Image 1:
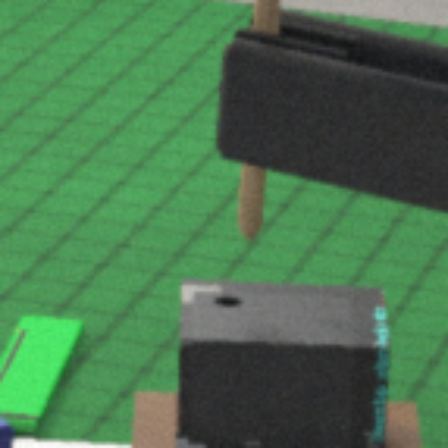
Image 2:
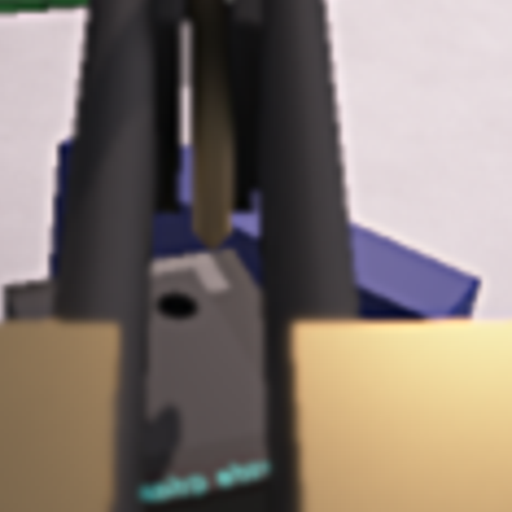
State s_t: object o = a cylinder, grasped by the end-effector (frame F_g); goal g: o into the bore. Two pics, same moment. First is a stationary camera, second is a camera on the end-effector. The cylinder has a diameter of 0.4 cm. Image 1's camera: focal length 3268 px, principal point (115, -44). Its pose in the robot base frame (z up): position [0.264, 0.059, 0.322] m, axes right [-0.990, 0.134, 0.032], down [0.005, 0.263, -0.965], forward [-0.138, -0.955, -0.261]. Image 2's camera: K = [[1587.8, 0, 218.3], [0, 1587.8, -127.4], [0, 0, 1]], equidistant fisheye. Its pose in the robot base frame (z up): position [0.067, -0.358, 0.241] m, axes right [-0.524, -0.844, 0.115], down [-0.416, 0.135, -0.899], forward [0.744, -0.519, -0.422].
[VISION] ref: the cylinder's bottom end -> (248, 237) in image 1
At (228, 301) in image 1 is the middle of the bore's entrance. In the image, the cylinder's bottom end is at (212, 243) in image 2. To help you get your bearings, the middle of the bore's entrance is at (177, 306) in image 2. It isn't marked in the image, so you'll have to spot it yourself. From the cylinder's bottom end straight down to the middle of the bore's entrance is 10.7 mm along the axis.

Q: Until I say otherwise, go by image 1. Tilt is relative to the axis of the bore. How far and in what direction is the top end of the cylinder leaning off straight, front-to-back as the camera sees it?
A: 9° toward the camera
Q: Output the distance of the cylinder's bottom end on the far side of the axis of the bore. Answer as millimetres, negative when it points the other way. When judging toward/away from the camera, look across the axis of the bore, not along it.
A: 1.7
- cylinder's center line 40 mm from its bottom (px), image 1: (266, 15)
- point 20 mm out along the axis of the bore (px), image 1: (233, 185)
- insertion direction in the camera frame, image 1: [-0.03, 0.96, 0.26]
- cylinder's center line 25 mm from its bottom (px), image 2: (207, 45)
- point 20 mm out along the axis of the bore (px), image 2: (197, 154)
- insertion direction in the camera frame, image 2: [-0.11, 0.90, 0.42]
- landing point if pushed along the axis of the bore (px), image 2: (201, 321)
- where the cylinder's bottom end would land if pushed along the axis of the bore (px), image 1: (246, 298)
